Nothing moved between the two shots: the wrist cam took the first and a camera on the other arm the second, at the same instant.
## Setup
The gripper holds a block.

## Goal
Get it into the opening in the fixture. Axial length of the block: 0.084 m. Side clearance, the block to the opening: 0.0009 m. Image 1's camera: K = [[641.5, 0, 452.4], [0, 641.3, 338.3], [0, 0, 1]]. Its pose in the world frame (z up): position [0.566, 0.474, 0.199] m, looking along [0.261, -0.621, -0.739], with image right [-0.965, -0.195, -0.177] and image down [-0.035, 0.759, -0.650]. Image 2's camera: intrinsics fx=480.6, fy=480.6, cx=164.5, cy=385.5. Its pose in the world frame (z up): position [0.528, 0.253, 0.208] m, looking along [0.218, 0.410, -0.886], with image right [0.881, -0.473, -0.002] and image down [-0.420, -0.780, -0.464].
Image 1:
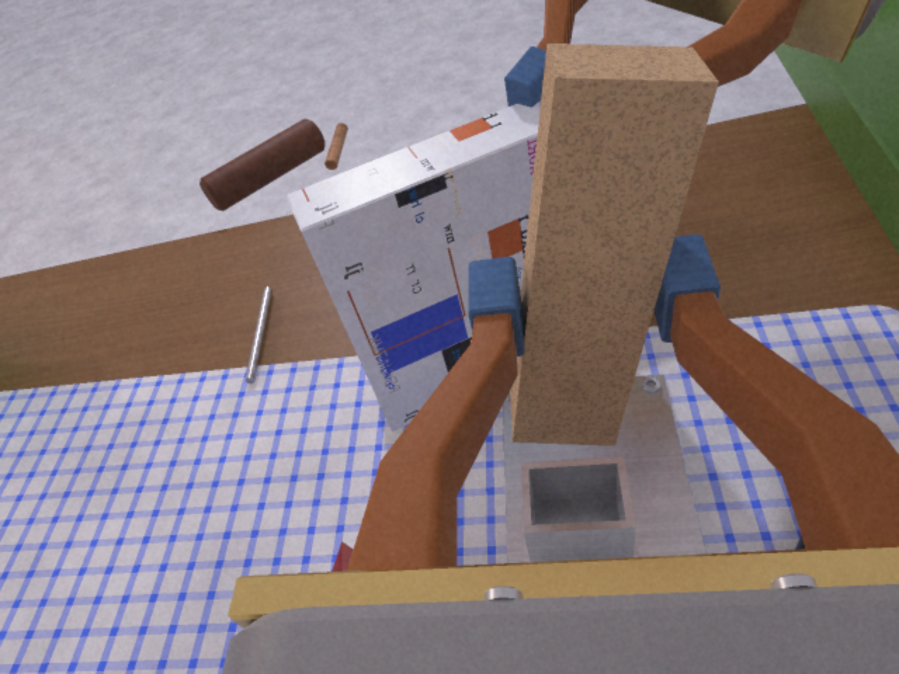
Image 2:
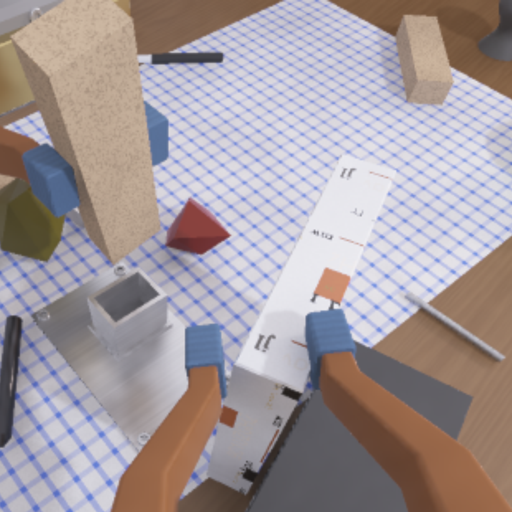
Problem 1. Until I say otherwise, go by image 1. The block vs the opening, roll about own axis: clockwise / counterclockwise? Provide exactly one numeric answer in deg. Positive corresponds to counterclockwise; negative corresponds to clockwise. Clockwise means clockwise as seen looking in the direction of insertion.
0
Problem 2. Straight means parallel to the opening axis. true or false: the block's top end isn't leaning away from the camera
false
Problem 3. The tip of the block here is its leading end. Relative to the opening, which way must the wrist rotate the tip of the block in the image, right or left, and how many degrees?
Right, 11 degrees
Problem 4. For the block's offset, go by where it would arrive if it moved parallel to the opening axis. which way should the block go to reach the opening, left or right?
right
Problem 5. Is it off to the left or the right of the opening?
left
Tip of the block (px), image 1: (560, 418)
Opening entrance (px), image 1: (575, 493)
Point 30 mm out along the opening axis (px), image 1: (570, 437)
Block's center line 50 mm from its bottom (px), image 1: (593, 245)
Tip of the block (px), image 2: (125, 234)
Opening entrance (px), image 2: (127, 296)
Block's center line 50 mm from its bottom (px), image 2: (100, 139)
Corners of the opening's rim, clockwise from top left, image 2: (93, 298), (138, 271), (160, 294), (115, 322)
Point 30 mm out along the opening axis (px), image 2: (121, 250)
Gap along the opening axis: 38.0 mm
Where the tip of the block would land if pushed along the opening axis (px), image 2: (131, 294)
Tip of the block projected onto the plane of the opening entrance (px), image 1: (567, 492)
